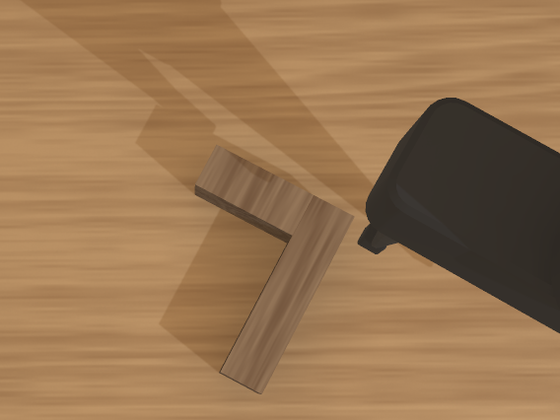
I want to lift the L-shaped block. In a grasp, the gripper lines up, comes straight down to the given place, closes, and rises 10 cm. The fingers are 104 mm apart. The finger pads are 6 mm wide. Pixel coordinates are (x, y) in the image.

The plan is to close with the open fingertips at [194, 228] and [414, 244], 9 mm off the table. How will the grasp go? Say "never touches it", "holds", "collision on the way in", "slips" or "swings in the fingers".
holds
